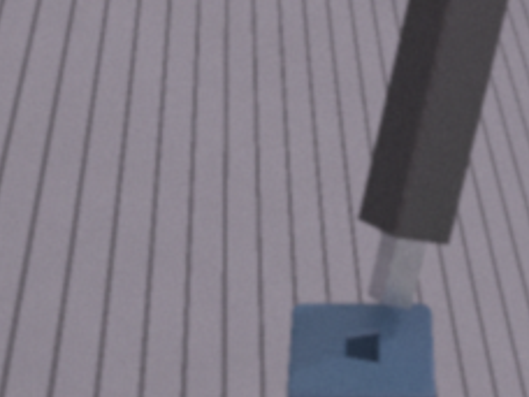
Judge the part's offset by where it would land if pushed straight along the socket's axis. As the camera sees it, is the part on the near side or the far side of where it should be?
the far side

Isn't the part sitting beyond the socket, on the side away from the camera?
Yes

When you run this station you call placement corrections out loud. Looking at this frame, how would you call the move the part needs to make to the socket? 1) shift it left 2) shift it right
1

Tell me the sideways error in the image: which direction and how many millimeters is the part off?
Right, 2 mm

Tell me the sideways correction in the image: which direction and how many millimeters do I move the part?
Left, 2 mm

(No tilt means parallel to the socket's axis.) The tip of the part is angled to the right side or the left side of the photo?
It is angled to the left side.

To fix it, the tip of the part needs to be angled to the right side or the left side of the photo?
It needs to be angled to the right side.

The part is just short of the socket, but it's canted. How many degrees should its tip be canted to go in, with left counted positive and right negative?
-13°

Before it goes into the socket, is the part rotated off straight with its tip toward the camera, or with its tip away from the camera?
It's rotated with its tip toward the camera.

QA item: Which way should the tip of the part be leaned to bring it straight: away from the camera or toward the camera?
The tip should be leaned 21° away from the camera.

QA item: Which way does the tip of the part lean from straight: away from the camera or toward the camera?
The tip leans 21° toward the camera.
